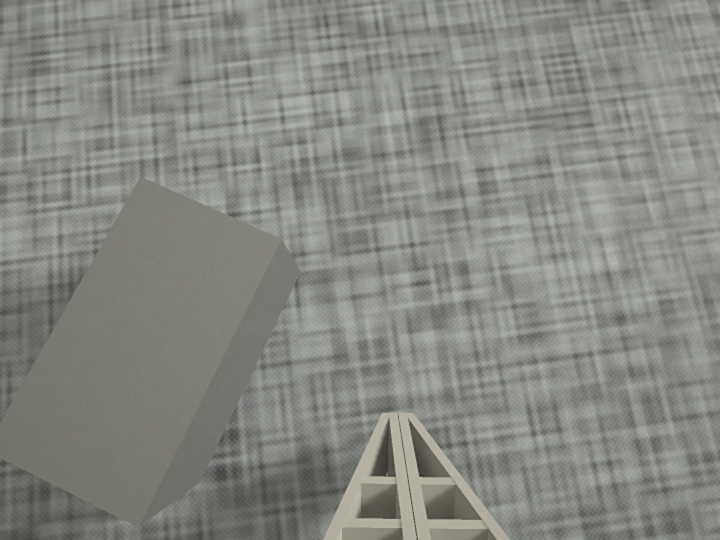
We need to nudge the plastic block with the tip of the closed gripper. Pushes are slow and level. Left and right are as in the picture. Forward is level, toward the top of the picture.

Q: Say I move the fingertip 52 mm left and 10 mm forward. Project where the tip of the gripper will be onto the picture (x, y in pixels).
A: (182, 398)

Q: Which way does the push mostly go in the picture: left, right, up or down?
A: left

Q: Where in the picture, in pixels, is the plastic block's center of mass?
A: (172, 344)

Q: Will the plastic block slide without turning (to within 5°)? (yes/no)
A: no

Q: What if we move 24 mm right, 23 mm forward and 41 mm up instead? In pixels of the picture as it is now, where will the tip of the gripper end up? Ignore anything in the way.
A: (558, 334)
